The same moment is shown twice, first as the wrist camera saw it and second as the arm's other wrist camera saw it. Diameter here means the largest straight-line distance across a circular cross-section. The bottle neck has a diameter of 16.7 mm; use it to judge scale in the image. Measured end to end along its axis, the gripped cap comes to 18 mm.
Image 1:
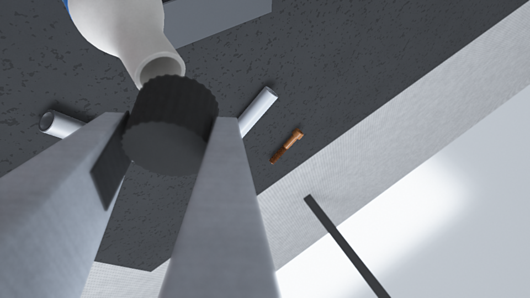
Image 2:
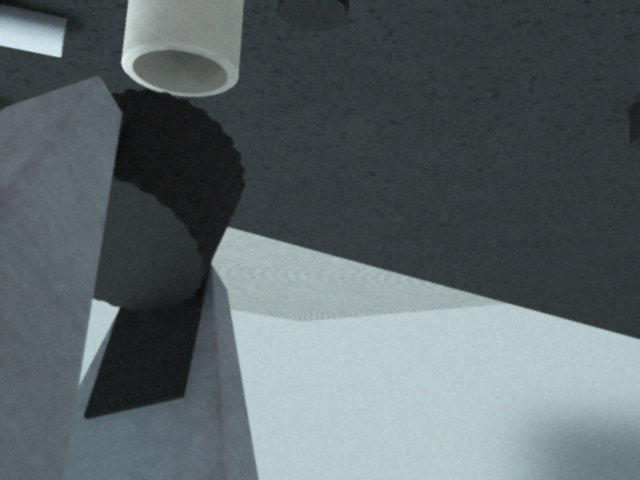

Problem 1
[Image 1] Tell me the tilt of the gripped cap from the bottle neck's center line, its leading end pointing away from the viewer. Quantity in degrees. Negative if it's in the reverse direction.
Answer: 12.8
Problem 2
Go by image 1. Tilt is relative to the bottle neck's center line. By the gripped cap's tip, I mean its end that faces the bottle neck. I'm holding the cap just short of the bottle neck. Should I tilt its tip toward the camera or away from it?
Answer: Toward the camera.
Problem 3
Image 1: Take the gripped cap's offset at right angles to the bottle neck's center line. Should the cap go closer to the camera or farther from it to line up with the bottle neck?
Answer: Closer
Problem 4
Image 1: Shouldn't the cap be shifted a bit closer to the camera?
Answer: Yes
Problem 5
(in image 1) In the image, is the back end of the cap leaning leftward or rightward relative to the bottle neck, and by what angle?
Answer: Leftward, 31.9°
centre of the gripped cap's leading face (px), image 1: (179, 105)
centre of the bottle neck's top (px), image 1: (161, 75)
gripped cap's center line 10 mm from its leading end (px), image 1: (172, 130)
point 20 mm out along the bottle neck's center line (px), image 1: (188, 116)
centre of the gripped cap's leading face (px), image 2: (164, 161)
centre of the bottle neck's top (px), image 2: (180, 73)
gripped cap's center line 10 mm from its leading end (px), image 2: (136, 207)
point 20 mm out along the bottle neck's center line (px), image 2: (168, 205)
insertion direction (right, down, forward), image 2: [0.04, -0.97, 0.24]
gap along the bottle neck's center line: 14 mm
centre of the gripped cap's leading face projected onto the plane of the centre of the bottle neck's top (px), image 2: (172, 74)
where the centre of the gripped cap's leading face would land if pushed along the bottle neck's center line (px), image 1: (161, 78)
